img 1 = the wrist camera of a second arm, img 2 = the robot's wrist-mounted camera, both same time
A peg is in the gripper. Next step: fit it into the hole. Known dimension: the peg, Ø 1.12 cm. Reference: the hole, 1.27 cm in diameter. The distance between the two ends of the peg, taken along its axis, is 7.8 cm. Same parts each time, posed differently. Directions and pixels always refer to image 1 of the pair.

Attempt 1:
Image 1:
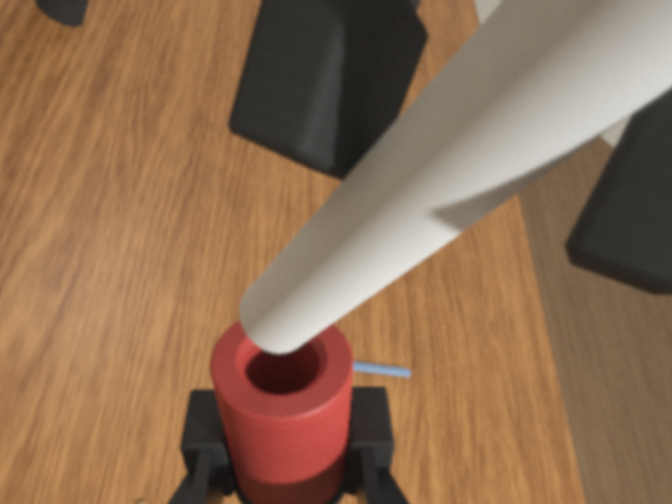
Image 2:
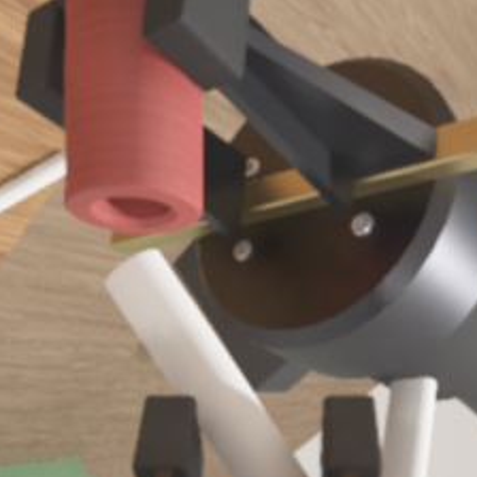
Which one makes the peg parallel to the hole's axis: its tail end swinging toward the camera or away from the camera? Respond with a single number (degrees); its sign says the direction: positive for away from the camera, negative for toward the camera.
23.8
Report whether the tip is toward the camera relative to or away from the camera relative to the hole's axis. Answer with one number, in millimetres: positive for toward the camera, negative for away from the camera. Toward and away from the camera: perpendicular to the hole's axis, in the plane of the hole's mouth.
0
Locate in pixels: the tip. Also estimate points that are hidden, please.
(275, 316)
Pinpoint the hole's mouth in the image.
(281, 358)

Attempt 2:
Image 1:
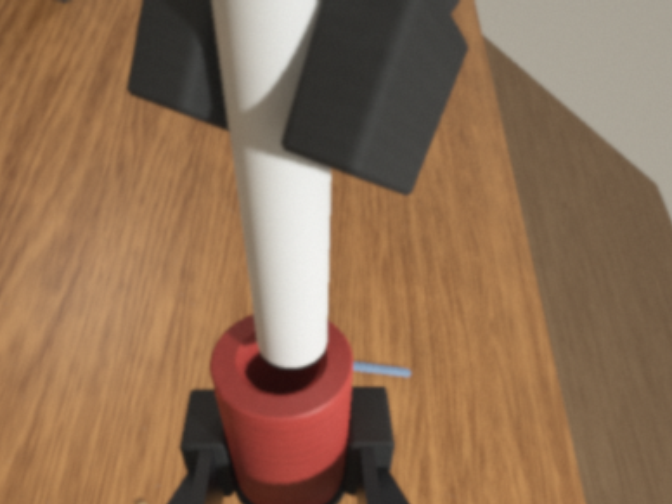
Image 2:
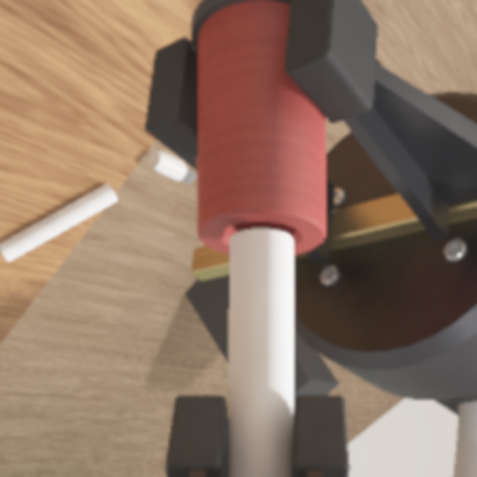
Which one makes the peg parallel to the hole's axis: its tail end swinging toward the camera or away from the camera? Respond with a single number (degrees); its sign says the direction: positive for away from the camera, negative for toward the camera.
0.0
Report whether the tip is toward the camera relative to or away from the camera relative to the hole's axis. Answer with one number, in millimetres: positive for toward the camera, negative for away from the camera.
-2
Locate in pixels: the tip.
(291, 340)
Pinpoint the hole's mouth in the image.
(281, 358)
